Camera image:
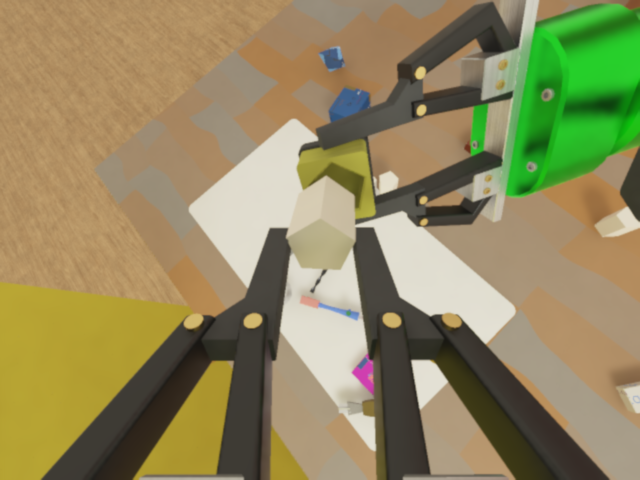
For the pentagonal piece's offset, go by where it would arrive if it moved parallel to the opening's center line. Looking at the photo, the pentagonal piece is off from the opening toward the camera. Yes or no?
No

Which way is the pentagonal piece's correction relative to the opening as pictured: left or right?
Right

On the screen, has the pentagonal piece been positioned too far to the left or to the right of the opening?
It has been positioned too far to the left.

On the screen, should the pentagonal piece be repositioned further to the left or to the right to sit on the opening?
It should be repositioned further to the right.

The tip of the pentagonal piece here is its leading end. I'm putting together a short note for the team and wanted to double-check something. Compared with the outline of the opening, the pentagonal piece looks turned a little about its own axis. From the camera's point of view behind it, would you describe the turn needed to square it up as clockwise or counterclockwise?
Counterclockwise

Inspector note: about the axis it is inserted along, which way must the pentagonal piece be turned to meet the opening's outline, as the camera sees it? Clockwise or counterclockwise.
counterclockwise
